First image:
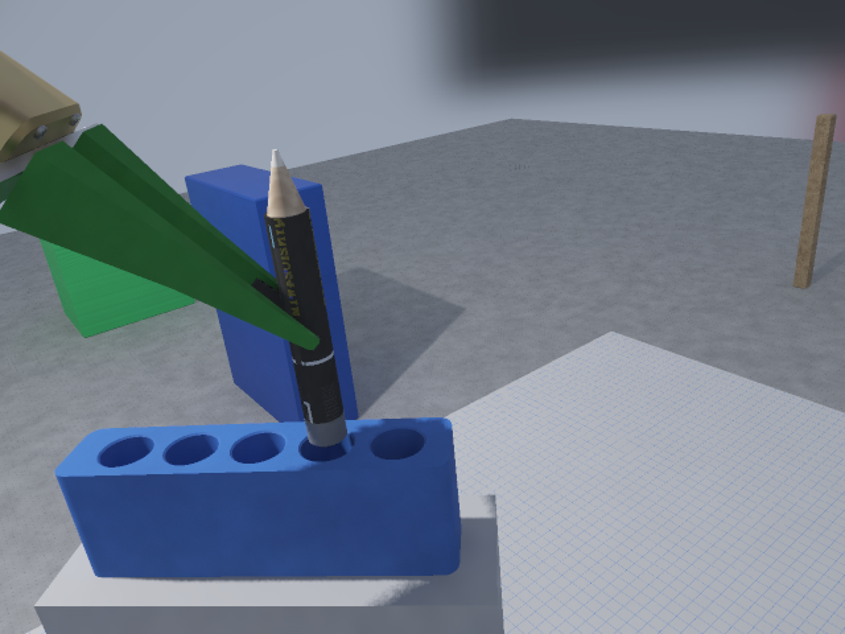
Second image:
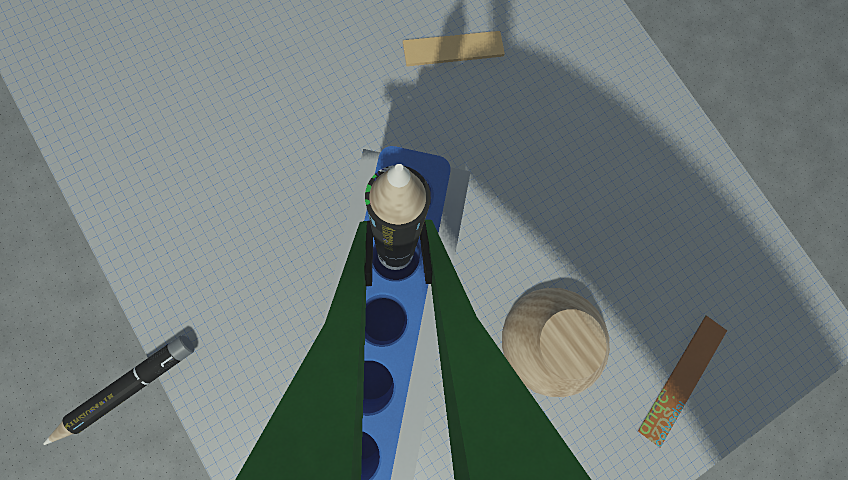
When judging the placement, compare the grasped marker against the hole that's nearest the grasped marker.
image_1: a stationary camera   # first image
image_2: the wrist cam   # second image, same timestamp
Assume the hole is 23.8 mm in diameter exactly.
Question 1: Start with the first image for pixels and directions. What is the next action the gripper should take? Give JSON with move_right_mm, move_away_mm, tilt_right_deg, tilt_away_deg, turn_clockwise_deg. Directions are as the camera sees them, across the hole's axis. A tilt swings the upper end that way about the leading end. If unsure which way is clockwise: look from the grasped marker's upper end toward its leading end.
{"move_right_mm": -1.1, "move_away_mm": 0.0, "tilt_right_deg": 0, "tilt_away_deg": 0, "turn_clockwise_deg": 0}
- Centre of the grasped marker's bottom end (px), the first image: (328, 436)
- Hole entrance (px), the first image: (327, 444)
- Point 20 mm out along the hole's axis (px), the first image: (319, 405)
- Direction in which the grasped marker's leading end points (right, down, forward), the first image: [0.10, 0.91, 0.40]
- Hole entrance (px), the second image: (395, 255)
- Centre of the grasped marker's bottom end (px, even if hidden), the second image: (395, 252)
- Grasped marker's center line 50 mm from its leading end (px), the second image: (396, 233)
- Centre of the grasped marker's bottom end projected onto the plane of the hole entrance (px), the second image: (395, 253)
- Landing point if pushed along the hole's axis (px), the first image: (329, 443)
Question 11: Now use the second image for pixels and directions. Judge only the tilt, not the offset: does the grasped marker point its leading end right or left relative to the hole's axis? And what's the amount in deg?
0°
